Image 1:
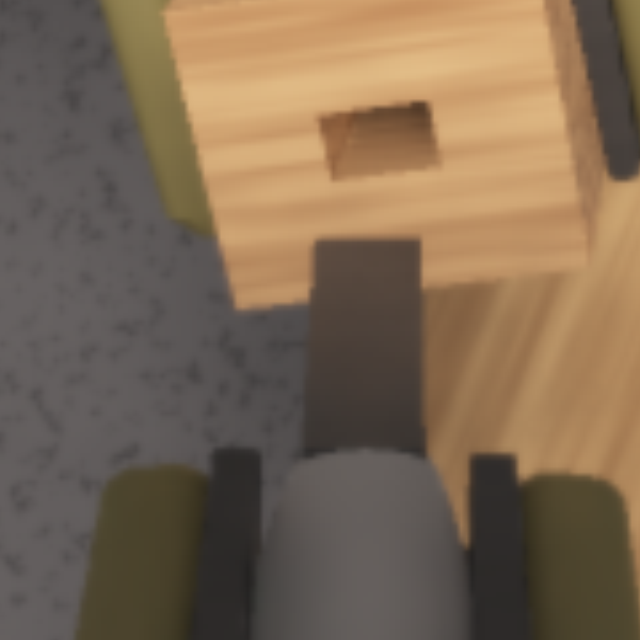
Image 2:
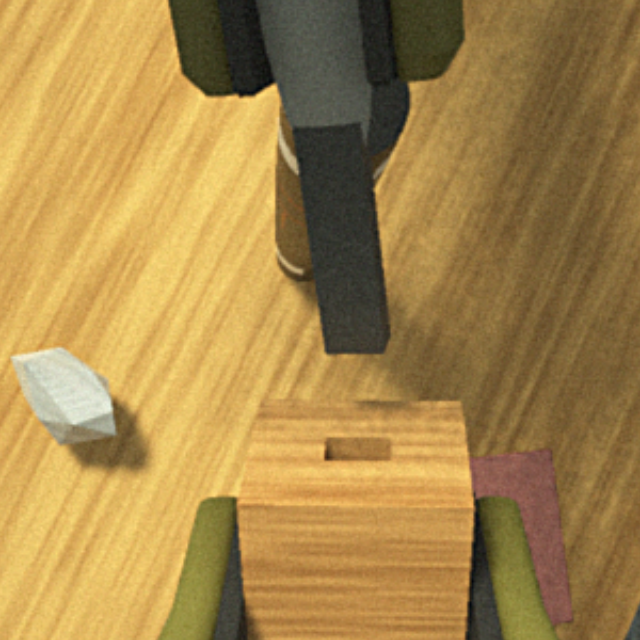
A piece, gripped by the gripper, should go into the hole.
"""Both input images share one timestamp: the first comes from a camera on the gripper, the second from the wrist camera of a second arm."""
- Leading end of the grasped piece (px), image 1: (368, 264)
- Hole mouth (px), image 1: (379, 141)
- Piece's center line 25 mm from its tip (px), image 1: (362, 551)
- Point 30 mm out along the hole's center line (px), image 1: (285, 426)
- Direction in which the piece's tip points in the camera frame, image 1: [0.01, -0.48, 0.88]
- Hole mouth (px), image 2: (358, 448)
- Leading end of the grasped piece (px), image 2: (358, 347)
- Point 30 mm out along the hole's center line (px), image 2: (357, 111)
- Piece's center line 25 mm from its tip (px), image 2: (320, 49)
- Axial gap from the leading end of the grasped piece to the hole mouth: 8.8 mm
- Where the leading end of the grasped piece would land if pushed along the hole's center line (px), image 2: (358, 431)
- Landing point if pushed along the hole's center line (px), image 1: (391, 190)
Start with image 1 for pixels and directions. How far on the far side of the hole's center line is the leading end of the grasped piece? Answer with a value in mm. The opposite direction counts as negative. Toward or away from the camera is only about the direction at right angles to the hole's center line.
2.5
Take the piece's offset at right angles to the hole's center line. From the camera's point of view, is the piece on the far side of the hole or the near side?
The far side
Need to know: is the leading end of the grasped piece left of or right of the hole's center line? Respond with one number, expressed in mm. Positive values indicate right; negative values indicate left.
1.4
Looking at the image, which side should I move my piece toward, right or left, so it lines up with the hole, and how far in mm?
Left, 1.4 mm
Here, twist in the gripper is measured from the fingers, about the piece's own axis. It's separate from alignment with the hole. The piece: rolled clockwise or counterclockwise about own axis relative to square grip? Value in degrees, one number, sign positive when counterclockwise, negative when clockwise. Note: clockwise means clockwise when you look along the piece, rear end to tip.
3
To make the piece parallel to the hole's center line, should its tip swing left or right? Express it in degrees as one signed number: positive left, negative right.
-7
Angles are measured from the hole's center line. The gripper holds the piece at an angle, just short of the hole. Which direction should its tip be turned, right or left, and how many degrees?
Right, 7 degrees
